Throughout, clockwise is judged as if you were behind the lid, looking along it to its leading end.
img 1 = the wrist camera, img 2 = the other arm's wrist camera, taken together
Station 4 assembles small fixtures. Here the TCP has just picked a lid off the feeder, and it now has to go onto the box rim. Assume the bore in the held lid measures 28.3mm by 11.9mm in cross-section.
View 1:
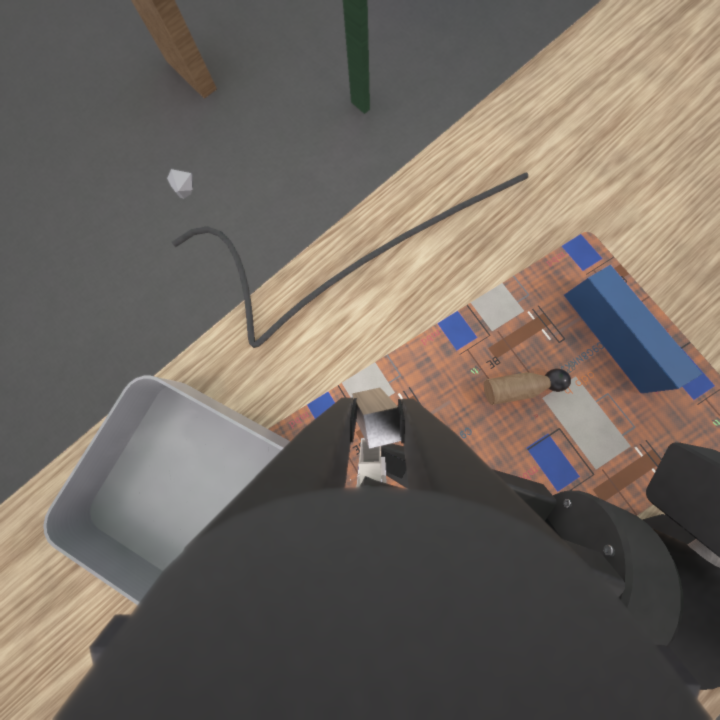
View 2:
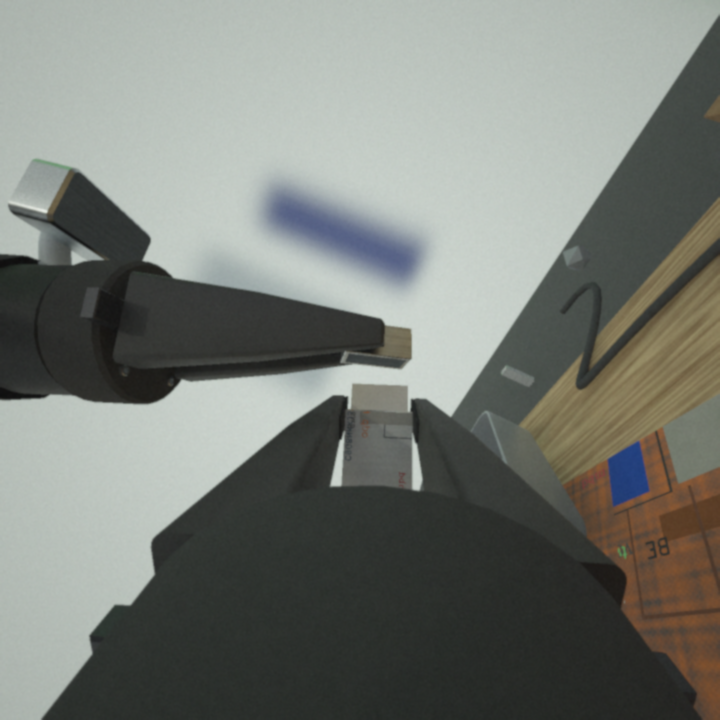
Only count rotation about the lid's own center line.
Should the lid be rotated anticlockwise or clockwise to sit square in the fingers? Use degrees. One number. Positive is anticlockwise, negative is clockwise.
-14
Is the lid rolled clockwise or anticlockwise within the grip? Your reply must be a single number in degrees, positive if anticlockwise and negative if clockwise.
14
